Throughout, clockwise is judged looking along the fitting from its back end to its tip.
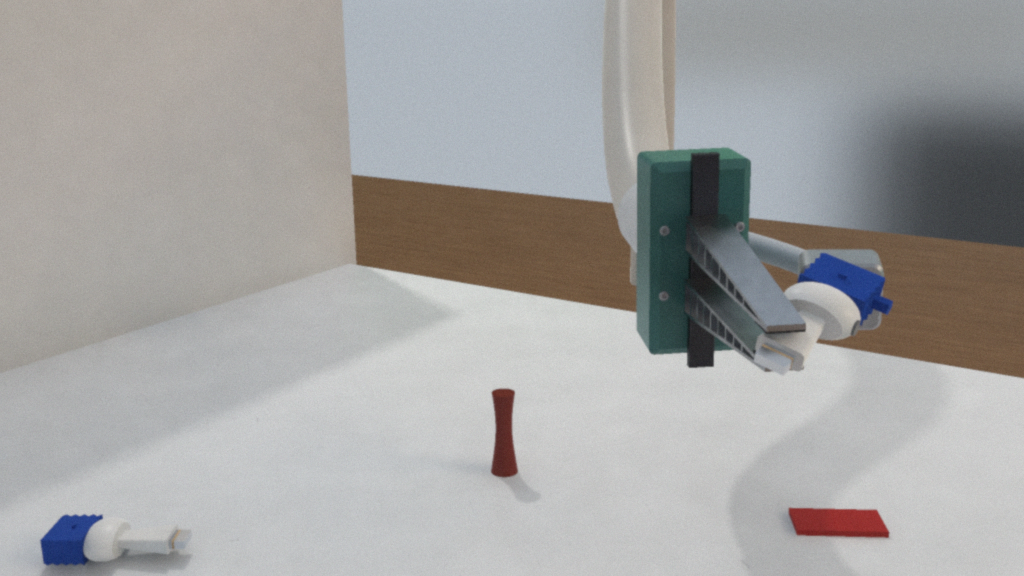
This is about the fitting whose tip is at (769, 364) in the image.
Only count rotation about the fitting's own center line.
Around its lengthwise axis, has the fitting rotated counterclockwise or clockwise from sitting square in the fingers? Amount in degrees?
16° counterclockwise
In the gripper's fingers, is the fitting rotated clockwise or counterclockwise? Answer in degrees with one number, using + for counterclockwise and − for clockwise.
16
